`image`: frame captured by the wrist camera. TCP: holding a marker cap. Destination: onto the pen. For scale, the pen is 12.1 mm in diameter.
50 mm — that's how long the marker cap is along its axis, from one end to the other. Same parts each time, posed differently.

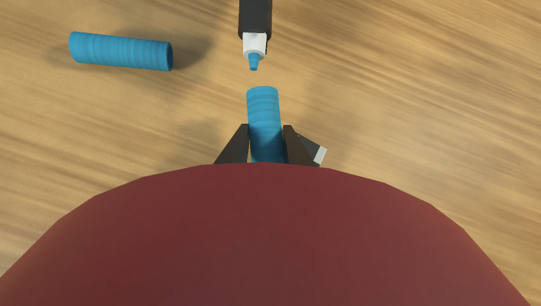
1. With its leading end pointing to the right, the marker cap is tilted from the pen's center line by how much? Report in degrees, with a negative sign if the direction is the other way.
-6
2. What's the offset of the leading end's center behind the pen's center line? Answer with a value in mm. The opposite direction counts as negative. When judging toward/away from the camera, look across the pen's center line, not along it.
8.1
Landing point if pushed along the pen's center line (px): (262, 76)

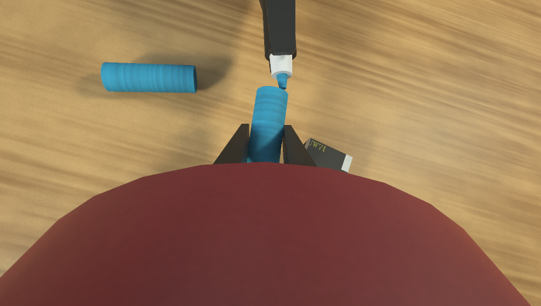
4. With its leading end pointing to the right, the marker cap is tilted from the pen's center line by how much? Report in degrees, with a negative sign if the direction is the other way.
11
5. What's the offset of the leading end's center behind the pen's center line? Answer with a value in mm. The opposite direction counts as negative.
0.7
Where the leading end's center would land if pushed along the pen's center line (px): (272, 89)

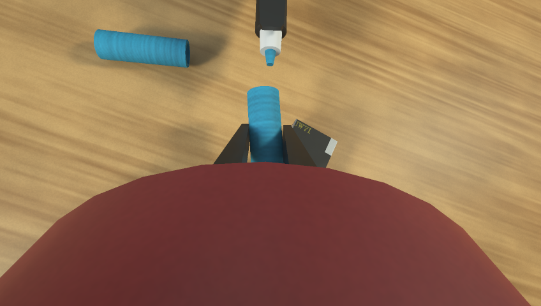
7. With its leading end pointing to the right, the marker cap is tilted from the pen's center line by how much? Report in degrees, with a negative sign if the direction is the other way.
-5
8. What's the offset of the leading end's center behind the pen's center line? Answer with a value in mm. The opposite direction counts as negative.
1.7
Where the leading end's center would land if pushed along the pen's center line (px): (263, 66)

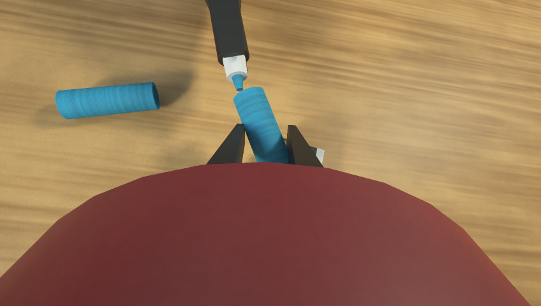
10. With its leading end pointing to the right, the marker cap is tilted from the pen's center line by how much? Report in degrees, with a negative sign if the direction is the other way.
-10
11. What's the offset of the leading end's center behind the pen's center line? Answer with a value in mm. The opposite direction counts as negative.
1.5
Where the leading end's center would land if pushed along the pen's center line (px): (247, 89)

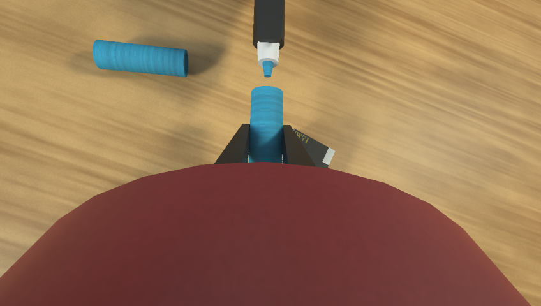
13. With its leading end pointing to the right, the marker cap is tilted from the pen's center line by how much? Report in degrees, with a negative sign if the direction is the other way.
0
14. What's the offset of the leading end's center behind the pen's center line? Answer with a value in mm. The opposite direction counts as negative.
0.0
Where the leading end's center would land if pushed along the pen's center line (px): (267, 76)

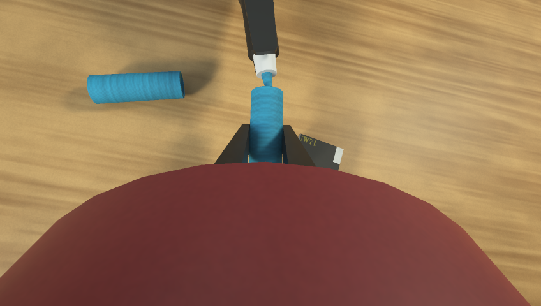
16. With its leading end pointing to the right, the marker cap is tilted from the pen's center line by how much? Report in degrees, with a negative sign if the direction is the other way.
9
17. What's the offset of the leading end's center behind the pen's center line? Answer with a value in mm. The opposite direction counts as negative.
-1.1
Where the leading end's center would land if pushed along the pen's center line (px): (266, 86)
